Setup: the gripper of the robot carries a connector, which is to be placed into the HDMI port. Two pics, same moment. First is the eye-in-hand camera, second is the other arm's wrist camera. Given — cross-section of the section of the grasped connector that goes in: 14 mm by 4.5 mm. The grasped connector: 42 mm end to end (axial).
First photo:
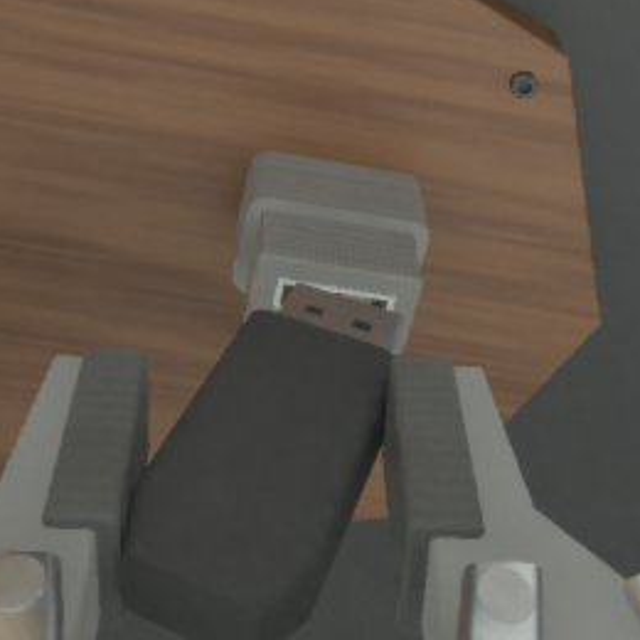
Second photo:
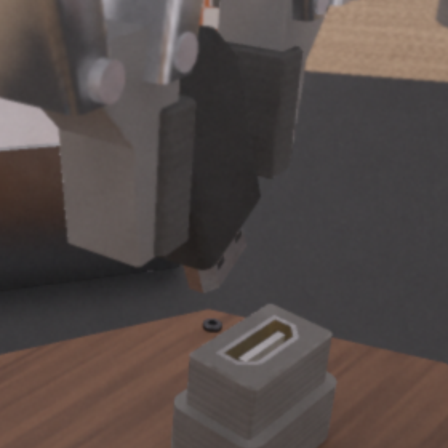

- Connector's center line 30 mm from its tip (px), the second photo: (190, 124)
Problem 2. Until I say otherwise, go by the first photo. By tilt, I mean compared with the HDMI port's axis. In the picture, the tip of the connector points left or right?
right
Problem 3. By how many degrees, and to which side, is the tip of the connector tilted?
22° to the right
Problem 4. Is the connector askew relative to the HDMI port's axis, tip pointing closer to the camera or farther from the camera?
Farther
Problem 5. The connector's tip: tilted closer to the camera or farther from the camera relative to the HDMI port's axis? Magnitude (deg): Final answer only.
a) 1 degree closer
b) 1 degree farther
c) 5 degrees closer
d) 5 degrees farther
d
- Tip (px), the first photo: (348, 311)
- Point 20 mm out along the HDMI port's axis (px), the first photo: (338, 427)
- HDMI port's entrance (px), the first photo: (332, 307)
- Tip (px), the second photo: (221, 263)
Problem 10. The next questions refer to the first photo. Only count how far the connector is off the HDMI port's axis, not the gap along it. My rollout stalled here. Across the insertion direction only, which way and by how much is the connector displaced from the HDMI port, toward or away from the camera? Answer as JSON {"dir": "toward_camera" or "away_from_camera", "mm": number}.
{"dir": "toward_camera", "mm": 9.4}
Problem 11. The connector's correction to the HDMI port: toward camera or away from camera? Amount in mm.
Away from camera, 9.4 mm.
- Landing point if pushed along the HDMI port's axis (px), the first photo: (344, 251)
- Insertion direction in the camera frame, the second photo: [-0.03, 0.90, 0.43]
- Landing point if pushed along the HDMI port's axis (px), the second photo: (216, 320)
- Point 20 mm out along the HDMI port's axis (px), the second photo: (275, 235)
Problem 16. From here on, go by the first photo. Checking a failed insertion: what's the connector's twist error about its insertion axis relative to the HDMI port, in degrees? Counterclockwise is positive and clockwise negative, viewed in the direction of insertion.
9°
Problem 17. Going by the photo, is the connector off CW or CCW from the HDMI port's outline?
It's off 9° CCW.
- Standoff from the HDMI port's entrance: 11.2 mm
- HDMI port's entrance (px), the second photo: (263, 342)
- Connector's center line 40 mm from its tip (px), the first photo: (199, 586)
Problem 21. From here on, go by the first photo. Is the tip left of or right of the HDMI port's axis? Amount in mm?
Right, 2.1 mm
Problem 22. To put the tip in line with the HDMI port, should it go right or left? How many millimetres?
Left, 2.1 mm
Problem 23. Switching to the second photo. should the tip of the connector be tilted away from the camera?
no
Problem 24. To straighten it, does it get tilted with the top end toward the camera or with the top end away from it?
Top away
